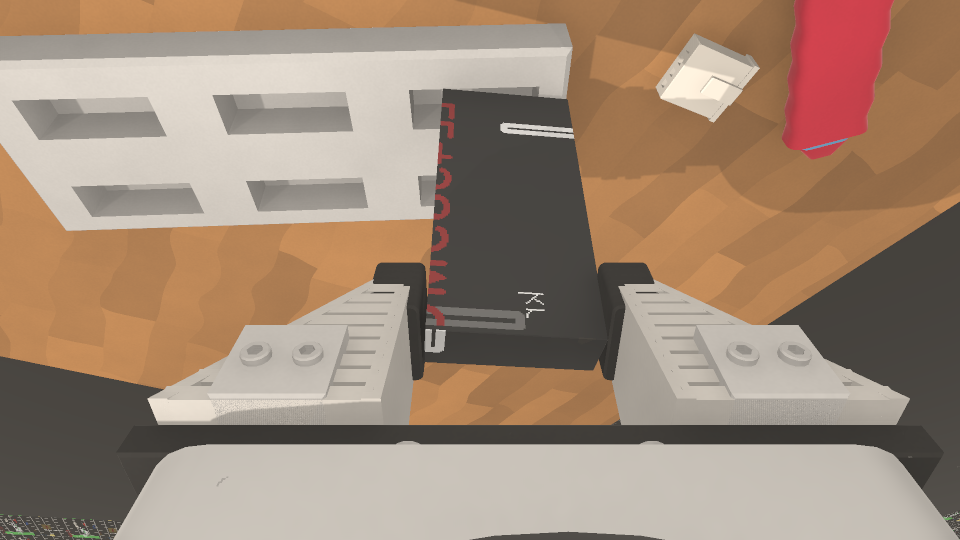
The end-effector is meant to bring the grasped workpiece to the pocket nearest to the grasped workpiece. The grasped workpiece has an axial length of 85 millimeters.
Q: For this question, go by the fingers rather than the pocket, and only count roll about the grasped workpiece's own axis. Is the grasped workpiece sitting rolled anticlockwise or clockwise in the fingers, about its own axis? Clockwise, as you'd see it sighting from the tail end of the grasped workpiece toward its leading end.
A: clockwise
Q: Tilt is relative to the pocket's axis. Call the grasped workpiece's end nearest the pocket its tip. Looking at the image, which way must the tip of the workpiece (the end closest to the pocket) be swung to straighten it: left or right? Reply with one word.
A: left
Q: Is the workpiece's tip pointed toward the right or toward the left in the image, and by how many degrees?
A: Toward the right, 3°
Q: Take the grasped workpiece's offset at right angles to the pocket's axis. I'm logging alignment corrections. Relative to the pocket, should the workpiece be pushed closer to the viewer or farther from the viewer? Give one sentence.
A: It should be pushed closer to the viewer.
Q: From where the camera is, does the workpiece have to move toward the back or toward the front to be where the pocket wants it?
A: front
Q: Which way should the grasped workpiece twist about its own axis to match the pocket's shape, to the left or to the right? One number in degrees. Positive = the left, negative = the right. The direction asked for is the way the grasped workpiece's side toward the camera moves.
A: +6
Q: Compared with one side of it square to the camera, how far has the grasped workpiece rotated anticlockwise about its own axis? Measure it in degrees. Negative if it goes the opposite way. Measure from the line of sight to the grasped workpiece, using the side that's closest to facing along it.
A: -9
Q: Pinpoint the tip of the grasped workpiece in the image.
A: (503, 111)
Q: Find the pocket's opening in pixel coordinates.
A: (474, 108)
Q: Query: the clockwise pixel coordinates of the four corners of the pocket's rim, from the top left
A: (408, 90), (539, 86), (536, 126), (412, 129)
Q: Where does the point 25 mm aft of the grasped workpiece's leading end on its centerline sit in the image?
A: (505, 164)
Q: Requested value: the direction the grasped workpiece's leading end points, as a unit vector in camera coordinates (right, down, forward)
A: [0.00, -0.76, 0.65]
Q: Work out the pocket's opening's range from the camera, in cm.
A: 18.2 cm
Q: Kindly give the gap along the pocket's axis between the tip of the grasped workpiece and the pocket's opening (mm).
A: 1.1
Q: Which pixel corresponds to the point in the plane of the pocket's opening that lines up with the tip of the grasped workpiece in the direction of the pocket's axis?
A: (502, 109)
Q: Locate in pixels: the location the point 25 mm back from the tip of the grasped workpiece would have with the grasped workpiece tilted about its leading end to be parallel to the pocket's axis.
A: (509, 163)
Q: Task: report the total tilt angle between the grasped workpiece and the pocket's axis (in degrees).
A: 3
